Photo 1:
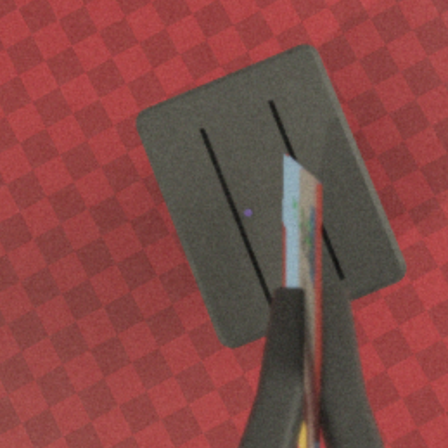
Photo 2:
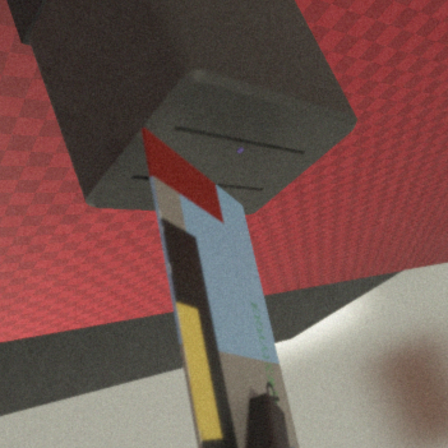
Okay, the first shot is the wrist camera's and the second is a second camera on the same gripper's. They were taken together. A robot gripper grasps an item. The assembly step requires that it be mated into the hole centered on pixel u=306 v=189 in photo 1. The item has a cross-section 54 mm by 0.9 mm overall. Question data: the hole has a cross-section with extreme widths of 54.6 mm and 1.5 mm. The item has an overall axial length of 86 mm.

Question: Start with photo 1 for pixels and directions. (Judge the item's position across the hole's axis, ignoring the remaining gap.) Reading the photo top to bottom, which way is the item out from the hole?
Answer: Toward the bottom
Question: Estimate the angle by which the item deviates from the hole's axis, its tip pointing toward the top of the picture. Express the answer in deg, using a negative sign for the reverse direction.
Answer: 6
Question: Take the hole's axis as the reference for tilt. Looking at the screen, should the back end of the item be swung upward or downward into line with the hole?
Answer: upward
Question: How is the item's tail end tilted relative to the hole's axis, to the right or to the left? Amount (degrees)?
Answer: 8° right
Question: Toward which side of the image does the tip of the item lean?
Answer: Left
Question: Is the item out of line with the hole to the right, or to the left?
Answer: left
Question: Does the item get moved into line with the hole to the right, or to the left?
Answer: right
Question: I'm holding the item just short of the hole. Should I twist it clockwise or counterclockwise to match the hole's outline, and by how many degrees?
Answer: Counterclockwise, 22 degrees.
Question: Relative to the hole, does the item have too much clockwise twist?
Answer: Yes.
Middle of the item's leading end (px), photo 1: [284, 251]
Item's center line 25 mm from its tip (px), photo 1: [290, 271]
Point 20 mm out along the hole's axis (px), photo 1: [302, 188]
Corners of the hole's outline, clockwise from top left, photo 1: [268, 103], [273, 101], [344, 275], [339, 277]
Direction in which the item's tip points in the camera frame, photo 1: [-0.10, -0.03, 0.99]
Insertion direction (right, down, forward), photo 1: [0.04, 0.07, 1.00]
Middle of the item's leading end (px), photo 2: [199, 172]
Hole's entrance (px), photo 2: [205, 184]
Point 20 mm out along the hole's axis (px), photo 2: [228, 238]
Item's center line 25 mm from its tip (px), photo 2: [217, 253]
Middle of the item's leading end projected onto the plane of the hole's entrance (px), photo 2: [193, 156]
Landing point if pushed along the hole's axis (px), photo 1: [286, 250]
